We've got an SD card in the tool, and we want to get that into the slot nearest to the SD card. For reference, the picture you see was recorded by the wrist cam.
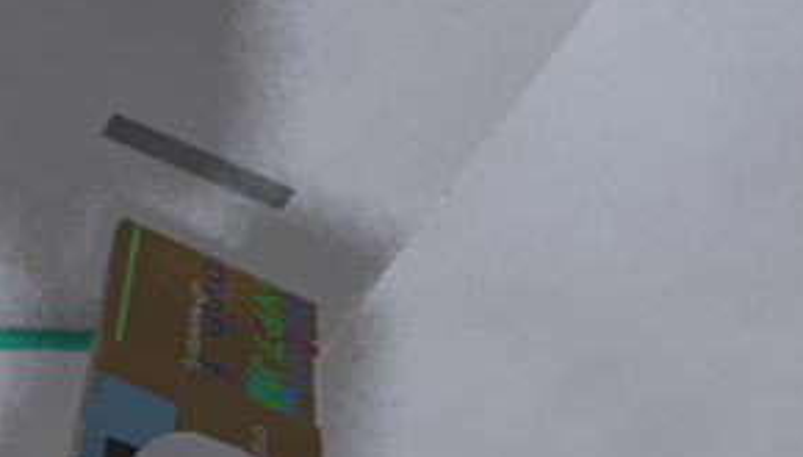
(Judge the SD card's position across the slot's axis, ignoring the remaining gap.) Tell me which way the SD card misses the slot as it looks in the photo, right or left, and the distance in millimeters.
Right, 1.9 millimeters
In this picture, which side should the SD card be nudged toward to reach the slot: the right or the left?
It should be nudged toward the left.
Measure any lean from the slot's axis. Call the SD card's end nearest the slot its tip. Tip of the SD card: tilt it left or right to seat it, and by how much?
Left by 4.1°
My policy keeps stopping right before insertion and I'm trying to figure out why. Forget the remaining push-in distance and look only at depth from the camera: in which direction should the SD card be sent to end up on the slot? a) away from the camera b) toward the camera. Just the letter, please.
a
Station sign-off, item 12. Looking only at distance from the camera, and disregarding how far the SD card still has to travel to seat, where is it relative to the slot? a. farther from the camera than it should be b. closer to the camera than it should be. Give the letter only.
b
